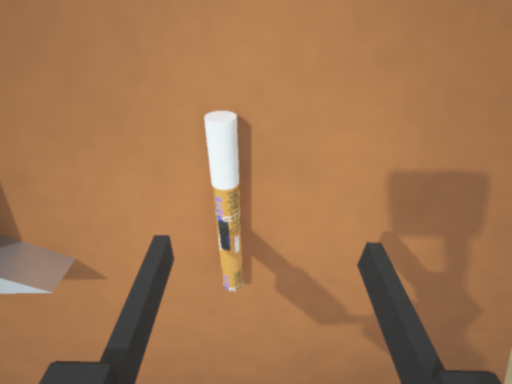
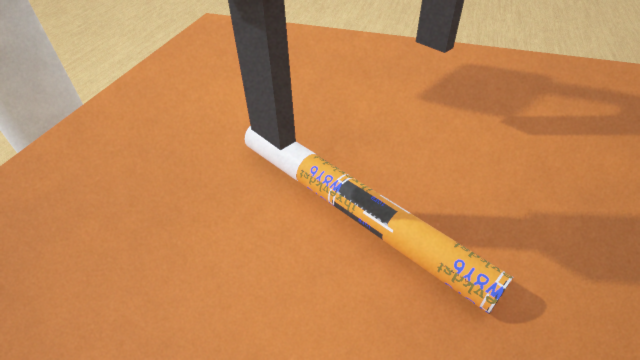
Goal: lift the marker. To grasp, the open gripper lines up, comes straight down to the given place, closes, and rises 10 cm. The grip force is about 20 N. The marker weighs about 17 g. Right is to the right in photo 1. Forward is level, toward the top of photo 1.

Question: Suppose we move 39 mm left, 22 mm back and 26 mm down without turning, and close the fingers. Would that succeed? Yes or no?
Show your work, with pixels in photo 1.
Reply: Open fingertips: (127, 239) and (278, 244)
Their height above the table: 23 mm
Way in: clear.
Between the pads: nothing. They close 7 mm short of it.
Answer: No
